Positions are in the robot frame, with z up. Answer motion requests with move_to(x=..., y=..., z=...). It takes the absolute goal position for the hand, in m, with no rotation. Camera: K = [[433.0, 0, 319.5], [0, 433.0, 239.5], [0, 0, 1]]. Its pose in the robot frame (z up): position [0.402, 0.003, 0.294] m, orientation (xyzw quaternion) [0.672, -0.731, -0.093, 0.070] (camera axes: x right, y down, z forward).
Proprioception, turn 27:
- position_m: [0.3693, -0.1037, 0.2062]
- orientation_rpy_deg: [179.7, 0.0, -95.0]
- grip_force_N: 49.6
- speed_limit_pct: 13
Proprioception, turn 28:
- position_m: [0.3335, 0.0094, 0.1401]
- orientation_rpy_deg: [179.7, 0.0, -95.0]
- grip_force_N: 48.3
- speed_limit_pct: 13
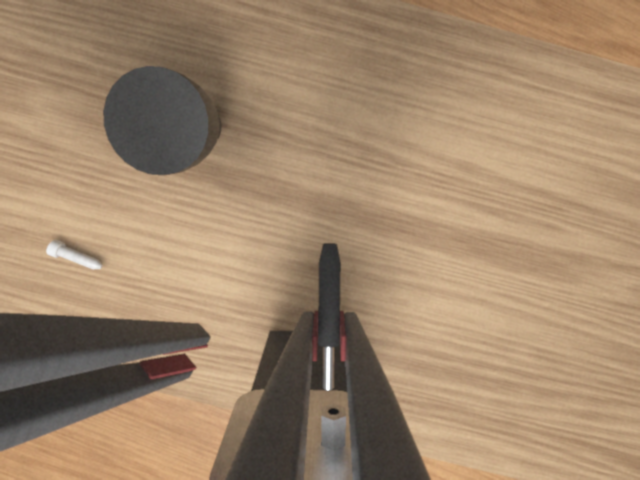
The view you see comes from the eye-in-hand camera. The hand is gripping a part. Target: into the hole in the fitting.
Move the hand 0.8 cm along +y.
move_to(x=0.3335, y=0.0174, z=0.1401)
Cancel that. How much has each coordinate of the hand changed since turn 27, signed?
[-0.0358, 0.1131, -0.0661]
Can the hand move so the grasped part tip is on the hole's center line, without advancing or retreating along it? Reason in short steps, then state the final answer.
Now at [0.3335, 0.0094, 0.1401]
Move by [-0.0002, -0.0021, 0.0002]
x: 0.3335 - 0.0002 = 0.3333
y: 0.0094 - 0.0021 = 0.0073
z: 0.1401 + 0.0002 = 0.1403
Answer: move_to(x=0.3333, y=0.0073, z=0.1403)
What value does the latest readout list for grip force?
48.3 N
